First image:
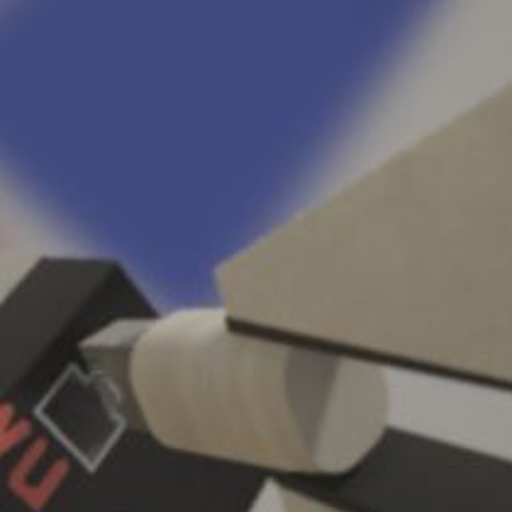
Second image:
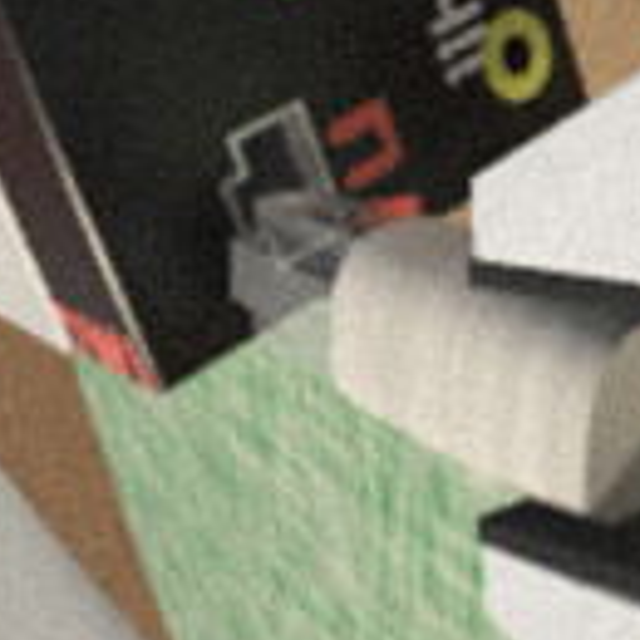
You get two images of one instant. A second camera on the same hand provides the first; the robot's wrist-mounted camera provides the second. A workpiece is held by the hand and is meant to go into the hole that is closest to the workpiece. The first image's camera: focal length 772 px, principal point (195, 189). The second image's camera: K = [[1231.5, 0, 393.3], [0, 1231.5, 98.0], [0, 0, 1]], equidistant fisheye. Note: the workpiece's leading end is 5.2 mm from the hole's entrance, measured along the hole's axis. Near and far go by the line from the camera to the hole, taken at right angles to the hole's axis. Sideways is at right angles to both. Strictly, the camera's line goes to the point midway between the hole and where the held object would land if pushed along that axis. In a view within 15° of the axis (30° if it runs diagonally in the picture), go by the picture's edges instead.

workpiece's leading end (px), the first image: (114, 372)
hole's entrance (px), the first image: (82, 417)
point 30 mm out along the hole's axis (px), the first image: (242, 467)
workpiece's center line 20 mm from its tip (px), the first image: (207, 379)
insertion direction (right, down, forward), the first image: [-0.67, 0.04, 0.74]
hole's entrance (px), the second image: (289, 185)
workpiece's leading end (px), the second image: (285, 258)
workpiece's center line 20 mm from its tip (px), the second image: (442, 329)
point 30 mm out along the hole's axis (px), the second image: (518, 220)
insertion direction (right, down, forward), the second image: [-0.60, -0.03, 0.80]
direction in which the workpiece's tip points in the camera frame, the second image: [-0.63, -0.16, 0.76]
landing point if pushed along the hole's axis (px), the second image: (254, 250)
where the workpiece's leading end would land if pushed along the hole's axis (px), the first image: (91, 367)
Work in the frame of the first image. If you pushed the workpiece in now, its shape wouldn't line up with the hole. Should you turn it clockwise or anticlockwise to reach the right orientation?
Turn it anticlockwise.
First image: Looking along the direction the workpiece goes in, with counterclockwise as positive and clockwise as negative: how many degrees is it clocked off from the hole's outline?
-21°
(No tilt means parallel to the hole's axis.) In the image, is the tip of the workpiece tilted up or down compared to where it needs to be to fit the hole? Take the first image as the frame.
down
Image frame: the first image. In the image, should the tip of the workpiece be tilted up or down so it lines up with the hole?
up
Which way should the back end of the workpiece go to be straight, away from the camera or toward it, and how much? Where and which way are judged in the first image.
Away from the camera, 7 degrees.
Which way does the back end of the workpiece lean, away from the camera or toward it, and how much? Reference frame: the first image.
Toward the camera, 7 degrees.
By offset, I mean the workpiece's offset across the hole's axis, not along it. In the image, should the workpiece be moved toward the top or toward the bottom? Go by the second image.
Top
